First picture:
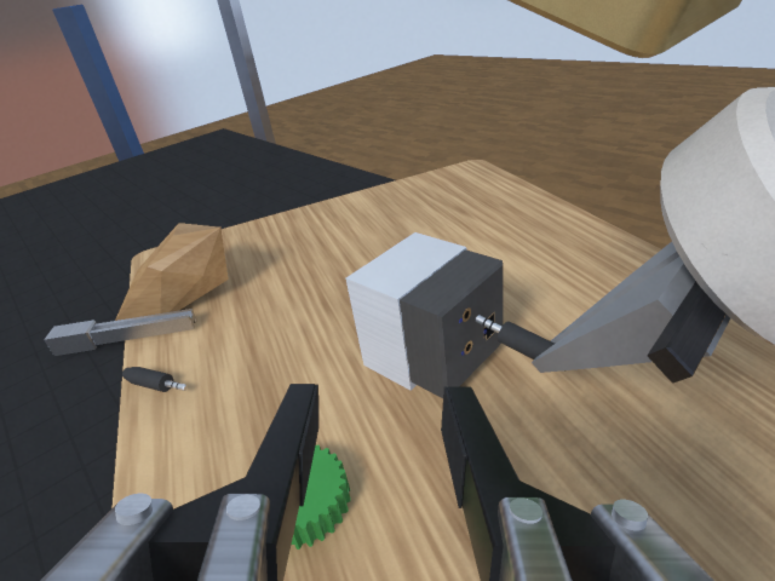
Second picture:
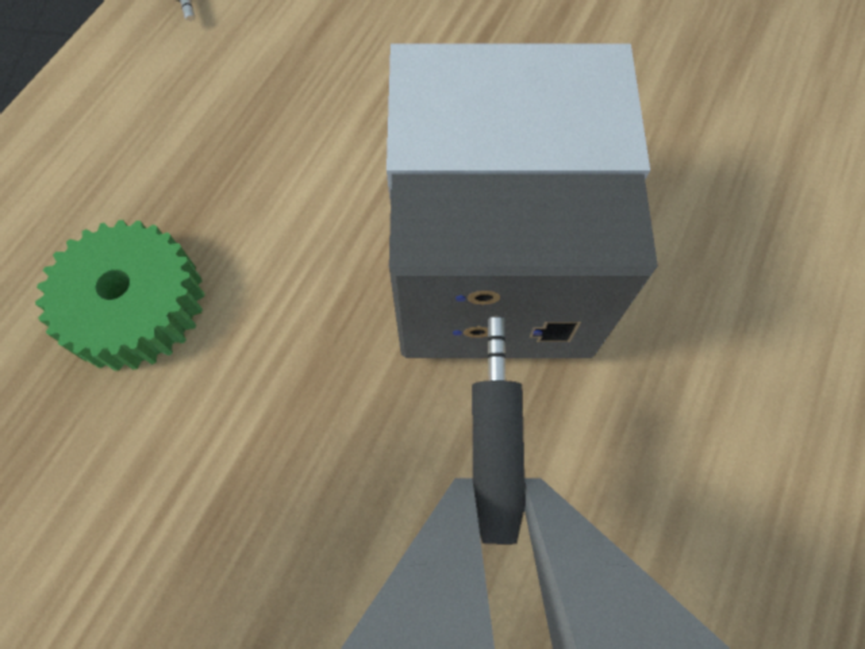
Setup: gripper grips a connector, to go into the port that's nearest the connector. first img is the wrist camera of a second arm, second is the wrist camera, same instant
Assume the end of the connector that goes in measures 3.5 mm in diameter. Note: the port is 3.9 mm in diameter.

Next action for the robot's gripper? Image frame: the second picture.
Swing the connector's rear end 6.1 degrees toward the camera, pivoting on its tip. Move the connector 2.3 mm left and 2.3 mm toward the camera. Then push it straight in.

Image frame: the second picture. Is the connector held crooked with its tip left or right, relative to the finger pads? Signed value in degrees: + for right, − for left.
0.8
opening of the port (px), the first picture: x=466, y=314
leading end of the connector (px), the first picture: x=476, y=318
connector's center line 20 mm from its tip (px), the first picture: x=516, y=337
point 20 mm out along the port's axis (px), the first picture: x=506, y=330
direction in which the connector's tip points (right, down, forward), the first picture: [-0.74, -0.39, 0.55]
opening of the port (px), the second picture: x=483, y=297
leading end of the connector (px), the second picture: x=496, y=317
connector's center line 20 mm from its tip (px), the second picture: x=497, y=415
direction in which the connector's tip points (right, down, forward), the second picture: [0.01, -0.96, 0.28]
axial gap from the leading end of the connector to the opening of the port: 3.6 mm
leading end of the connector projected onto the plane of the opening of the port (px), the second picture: x=495, y=301
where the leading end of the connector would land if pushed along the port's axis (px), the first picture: x=470, y=315
